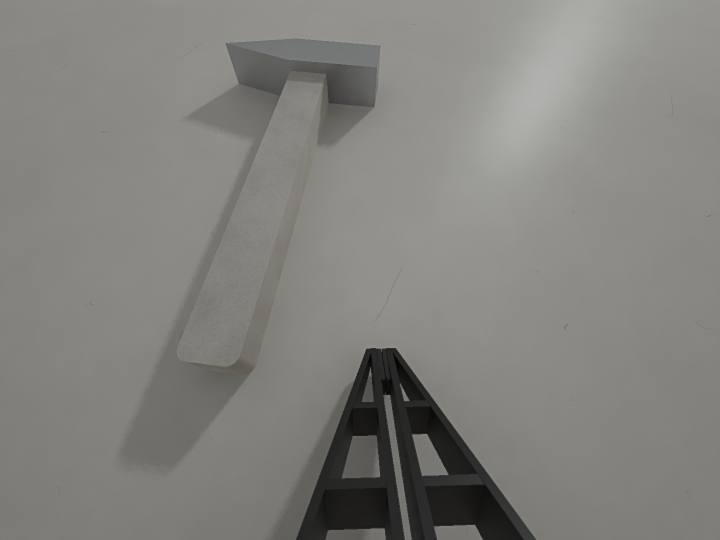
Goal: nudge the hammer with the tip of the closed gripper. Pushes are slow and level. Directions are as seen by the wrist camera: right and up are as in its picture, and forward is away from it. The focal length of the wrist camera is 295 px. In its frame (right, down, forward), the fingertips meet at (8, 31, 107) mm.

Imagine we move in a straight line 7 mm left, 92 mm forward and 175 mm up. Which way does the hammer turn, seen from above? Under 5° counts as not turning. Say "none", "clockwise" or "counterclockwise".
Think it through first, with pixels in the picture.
The push goes from (380, 355) to (361, 57).
In the picture, it goes mostly up.
The center of mass is at (315, 82). Projected to the push's height, it's at (316, 92).
The push's line passes right of the center of mass.
Pushing up, right of the center of mass, turns it counterclockwise.
Answer: counterclockwise
